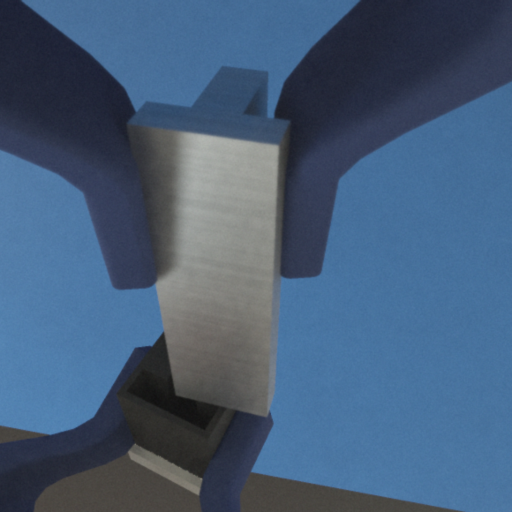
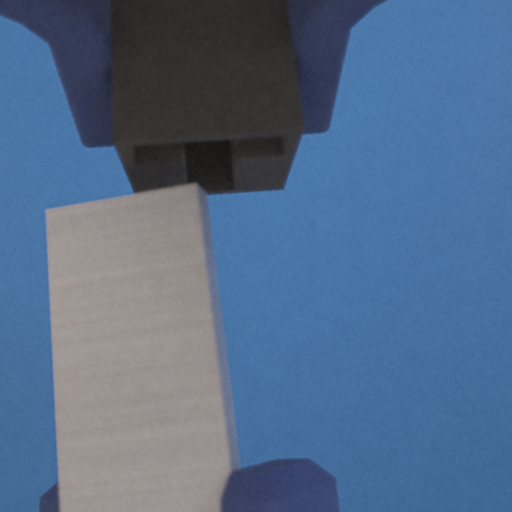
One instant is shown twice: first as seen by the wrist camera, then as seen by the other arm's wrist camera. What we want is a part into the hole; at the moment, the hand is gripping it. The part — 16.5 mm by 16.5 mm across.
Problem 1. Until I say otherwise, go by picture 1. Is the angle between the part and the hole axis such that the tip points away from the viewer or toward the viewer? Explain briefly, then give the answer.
If it were straight, the part would be seen about 32° from end-on
It's seen about 37° from end-on
Its tail end leans 37 - 32 = 5° away from the viewer, so its tip points toward the viewer
Answer: toward
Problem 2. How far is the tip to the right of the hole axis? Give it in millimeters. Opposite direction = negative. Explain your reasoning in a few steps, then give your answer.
Tip at [234, 369], hole at [188, 374]
Gap along the axis ≈ 3.5 mm
Pushed straight in, it lands at [234, 378]
Its miss has a component of 45.5 px to the right
Scale that way ≈ 5.35 px/mm
Offset = 45.5 / 5.35 = 8.5 mm
Answer: 8.5
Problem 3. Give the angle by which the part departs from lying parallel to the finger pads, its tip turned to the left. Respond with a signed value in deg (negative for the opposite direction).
0
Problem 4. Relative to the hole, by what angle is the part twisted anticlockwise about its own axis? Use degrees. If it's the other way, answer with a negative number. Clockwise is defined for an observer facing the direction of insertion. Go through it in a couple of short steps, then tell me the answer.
Across its tip, its midline runs from [191, 359] to [278, 379]
Matched to the hole, that would run from [195, 352] to [275, 386]
So it's rolled about 12° anticlockwise
Answer: 12
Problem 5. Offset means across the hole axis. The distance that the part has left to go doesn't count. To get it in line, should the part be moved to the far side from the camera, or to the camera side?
To the far side from the camera, 1.8 mm.
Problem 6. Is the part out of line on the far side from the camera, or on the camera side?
On the camera side, 1.8 mm.
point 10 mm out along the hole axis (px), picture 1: [184, 344]
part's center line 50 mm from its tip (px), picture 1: [224, 101]
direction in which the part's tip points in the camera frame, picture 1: [0.00, 0.67, 0.74]
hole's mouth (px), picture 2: [210, 169]
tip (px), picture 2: [144, 210]
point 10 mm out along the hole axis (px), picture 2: [216, 254]
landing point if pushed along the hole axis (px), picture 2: [143, 183]
